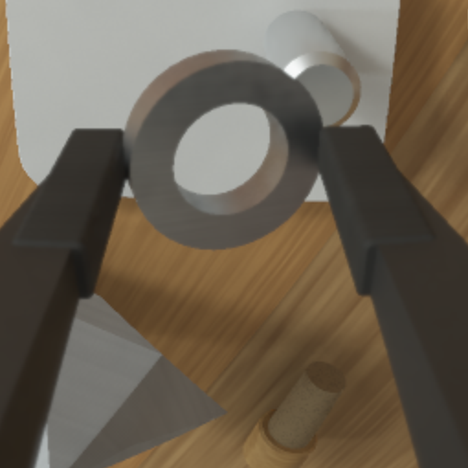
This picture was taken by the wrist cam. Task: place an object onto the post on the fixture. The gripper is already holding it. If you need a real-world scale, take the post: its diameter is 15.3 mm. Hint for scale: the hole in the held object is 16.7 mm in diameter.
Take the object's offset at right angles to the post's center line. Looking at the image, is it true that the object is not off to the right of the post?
Yes
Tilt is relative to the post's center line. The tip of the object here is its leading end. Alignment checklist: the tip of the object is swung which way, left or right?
left
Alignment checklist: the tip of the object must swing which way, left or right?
right
